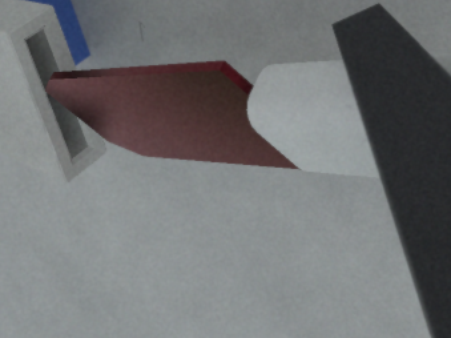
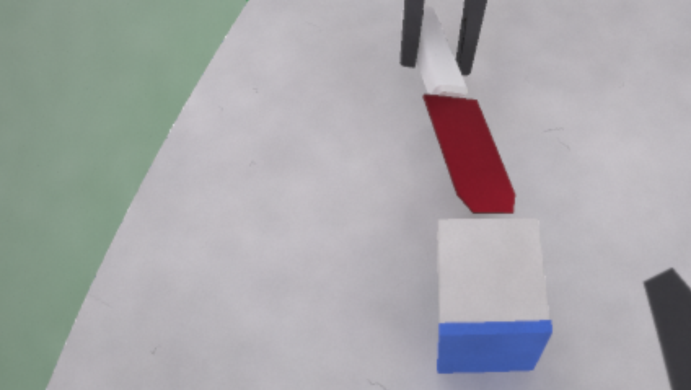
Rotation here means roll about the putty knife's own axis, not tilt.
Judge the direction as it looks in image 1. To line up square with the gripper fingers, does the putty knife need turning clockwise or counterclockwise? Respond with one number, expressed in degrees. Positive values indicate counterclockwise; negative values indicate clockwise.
-10
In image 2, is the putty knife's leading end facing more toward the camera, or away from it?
Toward
